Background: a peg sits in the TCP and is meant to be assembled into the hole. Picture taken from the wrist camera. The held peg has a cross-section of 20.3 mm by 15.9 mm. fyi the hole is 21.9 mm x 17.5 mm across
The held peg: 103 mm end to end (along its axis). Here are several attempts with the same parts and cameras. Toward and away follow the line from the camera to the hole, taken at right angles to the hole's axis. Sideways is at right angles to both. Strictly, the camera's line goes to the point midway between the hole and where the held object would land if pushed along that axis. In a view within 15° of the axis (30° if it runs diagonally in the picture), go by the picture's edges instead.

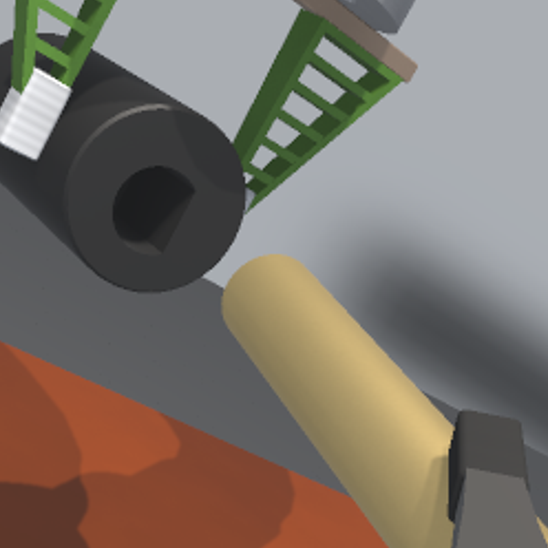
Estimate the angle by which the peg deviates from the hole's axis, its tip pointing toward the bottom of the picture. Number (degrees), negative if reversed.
-1
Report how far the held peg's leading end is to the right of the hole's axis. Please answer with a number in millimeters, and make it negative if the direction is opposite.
-0.5
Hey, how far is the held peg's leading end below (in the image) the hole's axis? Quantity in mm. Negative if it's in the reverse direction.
-0.4
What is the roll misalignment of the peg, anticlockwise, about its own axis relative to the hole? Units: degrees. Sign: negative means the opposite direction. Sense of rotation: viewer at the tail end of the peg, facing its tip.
-1
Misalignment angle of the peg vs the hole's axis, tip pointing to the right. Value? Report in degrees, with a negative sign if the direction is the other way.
8
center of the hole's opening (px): [156, 211]
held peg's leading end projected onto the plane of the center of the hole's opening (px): [154, 210]

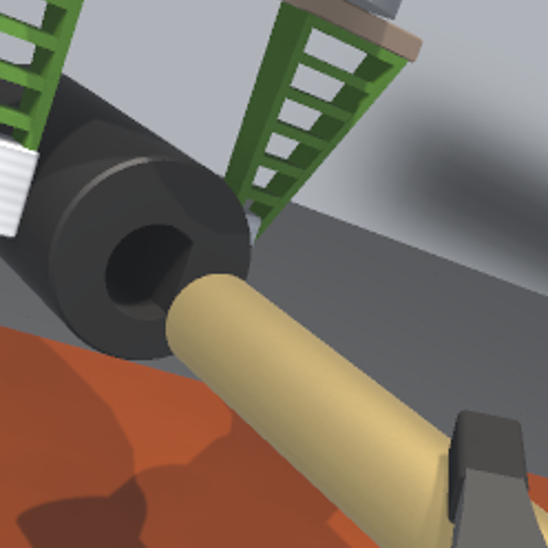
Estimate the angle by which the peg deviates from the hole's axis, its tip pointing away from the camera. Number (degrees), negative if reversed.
0
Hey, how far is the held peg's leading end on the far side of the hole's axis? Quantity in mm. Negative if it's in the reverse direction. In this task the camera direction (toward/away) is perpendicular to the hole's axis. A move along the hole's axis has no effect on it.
0.4
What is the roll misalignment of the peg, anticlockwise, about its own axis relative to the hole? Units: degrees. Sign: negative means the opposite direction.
0
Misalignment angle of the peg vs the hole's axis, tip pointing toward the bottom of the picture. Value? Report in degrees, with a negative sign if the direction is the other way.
0
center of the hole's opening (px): [154, 273]
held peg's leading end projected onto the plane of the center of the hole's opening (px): [156, 273]

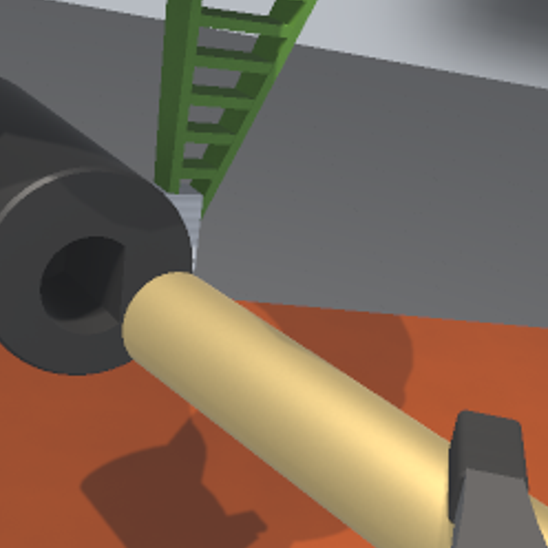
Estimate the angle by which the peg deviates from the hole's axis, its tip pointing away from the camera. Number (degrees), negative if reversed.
-5
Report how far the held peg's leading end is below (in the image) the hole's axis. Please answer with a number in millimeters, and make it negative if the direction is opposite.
-5.3
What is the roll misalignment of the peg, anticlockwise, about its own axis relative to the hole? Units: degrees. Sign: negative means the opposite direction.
-24
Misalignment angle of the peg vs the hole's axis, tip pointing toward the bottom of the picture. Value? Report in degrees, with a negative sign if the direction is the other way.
4
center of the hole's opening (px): [92, 286]
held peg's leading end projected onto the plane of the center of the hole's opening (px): [109, 267]

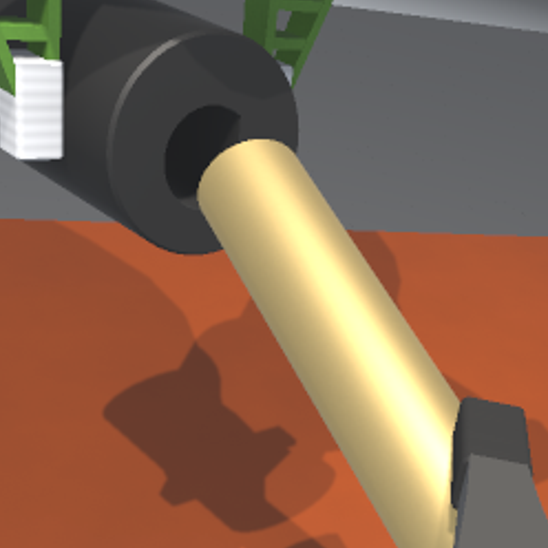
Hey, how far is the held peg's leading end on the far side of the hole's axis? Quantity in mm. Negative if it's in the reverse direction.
-9.4
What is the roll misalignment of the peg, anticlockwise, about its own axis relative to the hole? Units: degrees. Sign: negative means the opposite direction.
-10
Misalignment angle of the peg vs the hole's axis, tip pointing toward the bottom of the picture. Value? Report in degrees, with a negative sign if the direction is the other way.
-22
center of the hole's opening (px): [210, 159]
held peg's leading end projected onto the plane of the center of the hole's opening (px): [174, 144]

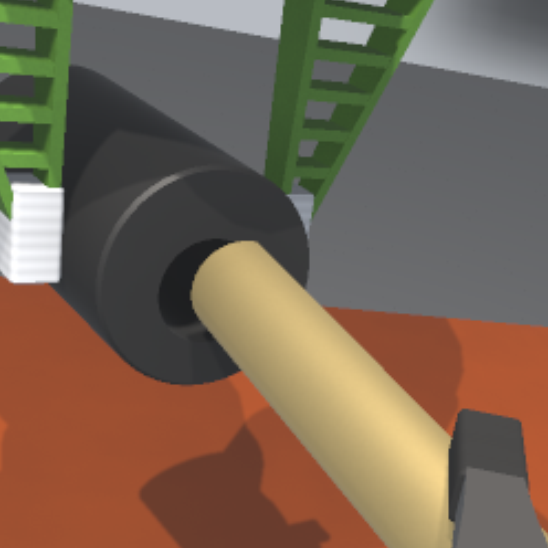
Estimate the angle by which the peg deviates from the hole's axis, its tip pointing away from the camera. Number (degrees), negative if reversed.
1
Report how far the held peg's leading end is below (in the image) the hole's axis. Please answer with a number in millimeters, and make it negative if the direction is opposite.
-4.3
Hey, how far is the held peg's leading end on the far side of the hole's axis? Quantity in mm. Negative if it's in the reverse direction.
3.4
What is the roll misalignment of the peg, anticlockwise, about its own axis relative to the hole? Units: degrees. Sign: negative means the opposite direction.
23
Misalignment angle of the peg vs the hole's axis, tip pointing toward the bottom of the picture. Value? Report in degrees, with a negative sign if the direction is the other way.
-6
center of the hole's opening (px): [210, 291]
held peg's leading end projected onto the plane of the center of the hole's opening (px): [234, 283]

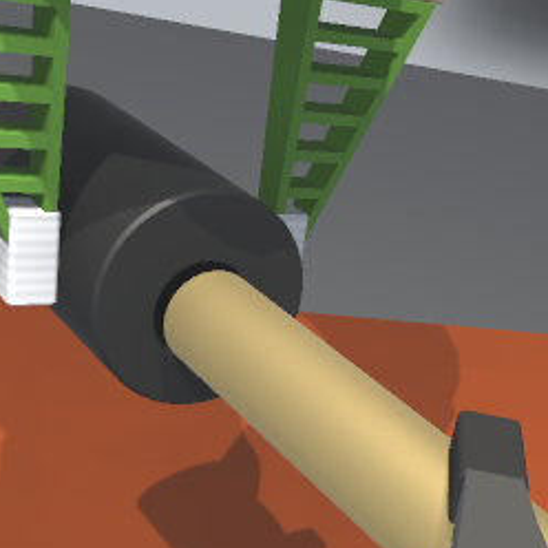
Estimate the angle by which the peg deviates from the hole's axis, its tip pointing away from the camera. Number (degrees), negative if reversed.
0
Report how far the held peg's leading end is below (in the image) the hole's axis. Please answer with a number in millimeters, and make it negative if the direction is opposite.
0.0
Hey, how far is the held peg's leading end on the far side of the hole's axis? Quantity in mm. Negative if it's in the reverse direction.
0.0
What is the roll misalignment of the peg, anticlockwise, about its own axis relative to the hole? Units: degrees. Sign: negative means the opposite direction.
0
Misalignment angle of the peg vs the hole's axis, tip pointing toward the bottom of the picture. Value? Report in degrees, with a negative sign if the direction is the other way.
0
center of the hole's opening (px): [204, 312]
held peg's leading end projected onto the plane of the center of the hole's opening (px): [204, 312]

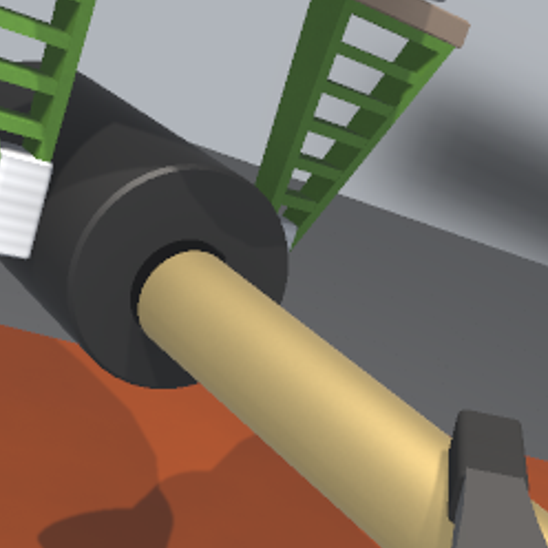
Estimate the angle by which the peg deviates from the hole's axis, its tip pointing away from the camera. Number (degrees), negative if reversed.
-6
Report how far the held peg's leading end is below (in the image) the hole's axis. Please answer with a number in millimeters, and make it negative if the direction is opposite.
0.7
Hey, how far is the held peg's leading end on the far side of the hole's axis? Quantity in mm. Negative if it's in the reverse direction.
0.4
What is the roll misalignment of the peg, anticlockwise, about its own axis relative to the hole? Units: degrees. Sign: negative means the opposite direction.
-5
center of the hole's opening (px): [183, 293]
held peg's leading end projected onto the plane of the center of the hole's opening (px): [183, 297]

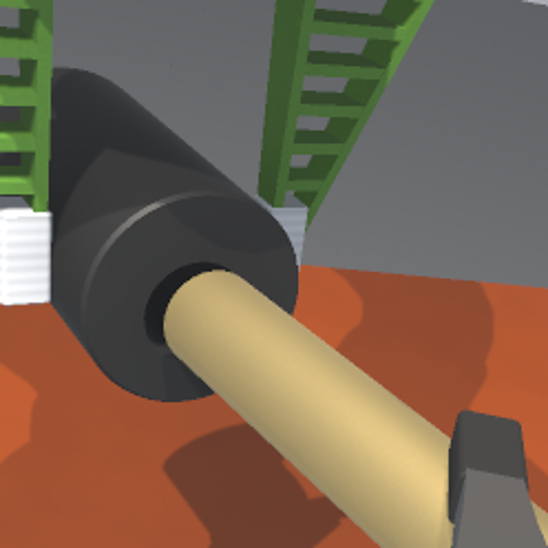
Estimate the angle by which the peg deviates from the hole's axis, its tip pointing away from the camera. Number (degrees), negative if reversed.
1
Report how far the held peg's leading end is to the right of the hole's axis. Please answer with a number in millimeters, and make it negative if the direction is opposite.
1.3
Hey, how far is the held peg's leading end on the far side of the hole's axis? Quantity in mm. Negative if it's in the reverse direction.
1.2
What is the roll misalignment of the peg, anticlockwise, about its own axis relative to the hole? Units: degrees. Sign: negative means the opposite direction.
-3
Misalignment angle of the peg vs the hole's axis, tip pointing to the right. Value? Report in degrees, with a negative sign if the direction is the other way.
-4
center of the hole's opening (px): [196, 312]
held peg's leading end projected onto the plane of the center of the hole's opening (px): [205, 312]
